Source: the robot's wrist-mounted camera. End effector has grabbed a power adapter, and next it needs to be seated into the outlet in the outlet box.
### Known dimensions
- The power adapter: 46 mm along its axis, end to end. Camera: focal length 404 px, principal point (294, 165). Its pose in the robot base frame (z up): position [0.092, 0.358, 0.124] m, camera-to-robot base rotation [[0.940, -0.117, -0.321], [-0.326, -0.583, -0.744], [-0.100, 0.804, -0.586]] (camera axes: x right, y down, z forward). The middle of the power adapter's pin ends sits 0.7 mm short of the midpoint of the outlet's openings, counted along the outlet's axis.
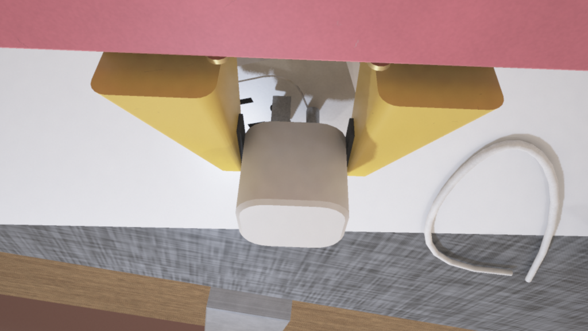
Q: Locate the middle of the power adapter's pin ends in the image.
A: (296, 109)
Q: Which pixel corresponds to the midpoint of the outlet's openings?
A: (263, 111)
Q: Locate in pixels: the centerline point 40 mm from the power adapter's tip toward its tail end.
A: (292, 209)
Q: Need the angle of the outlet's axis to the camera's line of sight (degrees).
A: 47.3°
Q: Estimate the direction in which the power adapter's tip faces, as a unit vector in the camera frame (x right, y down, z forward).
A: [0.03, -0.83, 0.55]
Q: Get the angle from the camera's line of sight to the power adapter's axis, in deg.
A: 48.7°
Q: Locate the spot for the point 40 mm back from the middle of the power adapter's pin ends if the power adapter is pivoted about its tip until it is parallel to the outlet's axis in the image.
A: (283, 205)
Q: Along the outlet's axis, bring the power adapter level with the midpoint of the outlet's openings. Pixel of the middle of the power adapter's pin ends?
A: (296, 108)
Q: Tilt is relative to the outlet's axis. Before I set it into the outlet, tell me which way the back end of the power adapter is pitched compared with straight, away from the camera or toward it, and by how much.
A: Away from the camera by 2.2°
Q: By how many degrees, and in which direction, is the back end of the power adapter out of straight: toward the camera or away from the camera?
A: 2.2°, away from the camera
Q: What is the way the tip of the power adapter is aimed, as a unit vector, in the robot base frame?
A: [-0.05, 0.07, -1.00]
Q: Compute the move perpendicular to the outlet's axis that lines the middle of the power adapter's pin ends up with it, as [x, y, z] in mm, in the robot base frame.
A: [-12.7, 1.2, 0.0]
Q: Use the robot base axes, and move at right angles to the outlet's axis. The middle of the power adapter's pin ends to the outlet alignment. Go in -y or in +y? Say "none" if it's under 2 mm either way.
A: none
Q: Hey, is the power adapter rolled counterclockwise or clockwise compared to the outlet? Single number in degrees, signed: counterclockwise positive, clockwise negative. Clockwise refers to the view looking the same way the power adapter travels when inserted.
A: -20.6
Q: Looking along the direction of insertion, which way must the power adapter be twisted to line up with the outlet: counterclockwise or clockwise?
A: counterclockwise
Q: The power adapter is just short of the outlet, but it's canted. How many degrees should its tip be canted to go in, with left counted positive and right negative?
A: -4.2°
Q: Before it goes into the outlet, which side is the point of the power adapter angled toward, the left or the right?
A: It's angled toward the left.
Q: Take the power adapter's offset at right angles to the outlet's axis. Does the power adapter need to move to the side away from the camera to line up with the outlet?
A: Yes
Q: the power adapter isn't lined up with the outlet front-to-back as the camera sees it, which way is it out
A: forward, toward the camera
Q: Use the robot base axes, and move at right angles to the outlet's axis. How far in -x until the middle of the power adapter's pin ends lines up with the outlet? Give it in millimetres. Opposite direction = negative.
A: 12.7
